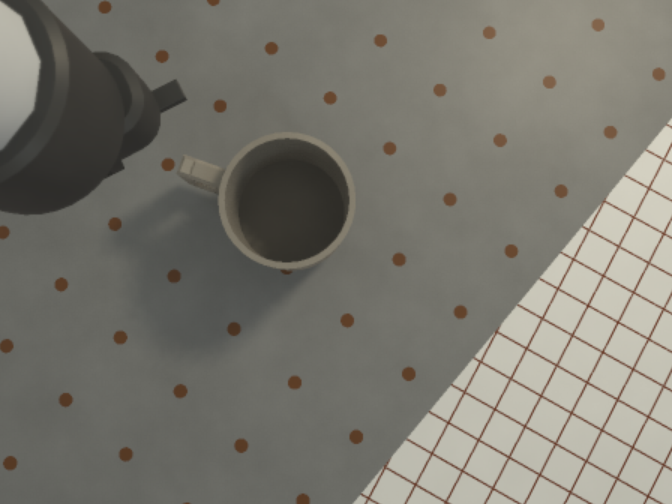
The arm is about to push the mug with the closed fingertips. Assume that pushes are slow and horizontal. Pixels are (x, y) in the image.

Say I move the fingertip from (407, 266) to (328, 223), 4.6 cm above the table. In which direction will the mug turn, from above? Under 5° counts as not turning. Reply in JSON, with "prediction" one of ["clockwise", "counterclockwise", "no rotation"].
{"prediction": "no rotation"}
